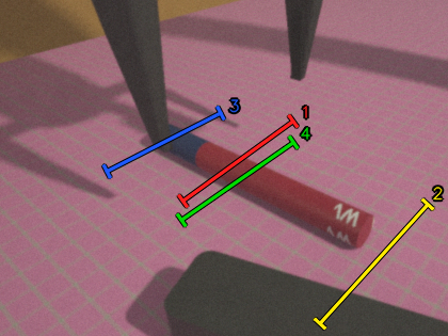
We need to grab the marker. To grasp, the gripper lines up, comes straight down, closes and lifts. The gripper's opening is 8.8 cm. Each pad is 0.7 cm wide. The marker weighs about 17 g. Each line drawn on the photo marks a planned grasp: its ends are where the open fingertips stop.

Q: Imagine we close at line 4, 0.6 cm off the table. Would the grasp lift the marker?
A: Yes.
